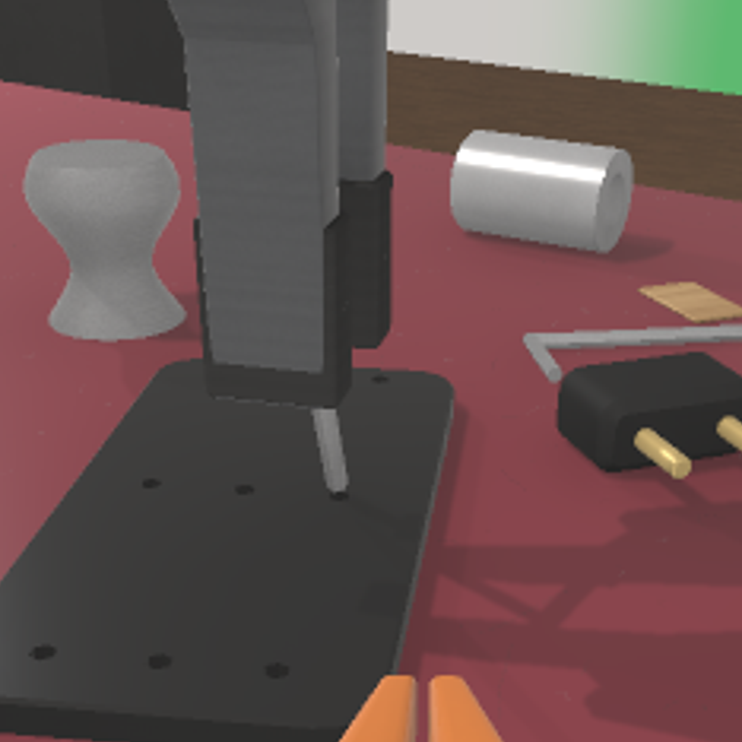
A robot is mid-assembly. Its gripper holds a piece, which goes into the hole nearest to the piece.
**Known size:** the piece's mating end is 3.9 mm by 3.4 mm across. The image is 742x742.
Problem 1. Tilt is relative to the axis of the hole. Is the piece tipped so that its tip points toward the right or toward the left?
Its tip points toward the right.

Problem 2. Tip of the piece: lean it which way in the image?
Left

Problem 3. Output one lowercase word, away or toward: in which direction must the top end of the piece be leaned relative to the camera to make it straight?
away

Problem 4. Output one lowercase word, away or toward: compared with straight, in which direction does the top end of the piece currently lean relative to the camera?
toward

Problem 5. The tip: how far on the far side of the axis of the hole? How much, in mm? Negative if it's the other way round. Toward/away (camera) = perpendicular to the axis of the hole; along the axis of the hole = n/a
-0.6

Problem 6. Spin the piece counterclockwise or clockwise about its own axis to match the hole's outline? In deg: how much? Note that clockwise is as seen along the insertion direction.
Can't tell exactly from this view: probably between 12° clockwise and 56° counterclockwise. A closer look or another angle would help.
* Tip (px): [337, 484]
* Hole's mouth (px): [338, 496]
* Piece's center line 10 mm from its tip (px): [331, 450]
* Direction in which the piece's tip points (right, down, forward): [0.06, 0.44, 0.89]
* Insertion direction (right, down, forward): [-0.02, 0.82, 0.58]
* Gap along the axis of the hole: 2.6 mm
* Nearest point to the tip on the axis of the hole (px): [338, 482]
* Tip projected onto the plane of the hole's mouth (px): [337, 497]
